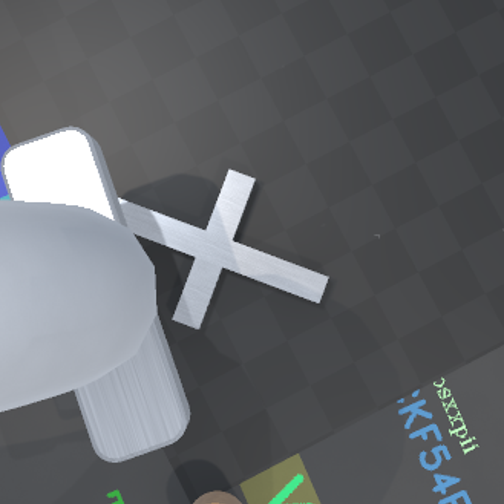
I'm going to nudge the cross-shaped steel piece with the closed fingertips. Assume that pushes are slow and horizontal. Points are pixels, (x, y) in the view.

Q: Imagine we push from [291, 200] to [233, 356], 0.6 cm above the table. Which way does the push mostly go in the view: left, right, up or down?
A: down

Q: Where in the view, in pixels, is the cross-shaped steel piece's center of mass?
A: [214, 249]

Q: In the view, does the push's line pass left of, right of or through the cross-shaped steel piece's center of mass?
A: Right of it

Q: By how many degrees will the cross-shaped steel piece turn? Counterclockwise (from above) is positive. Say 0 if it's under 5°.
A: -54
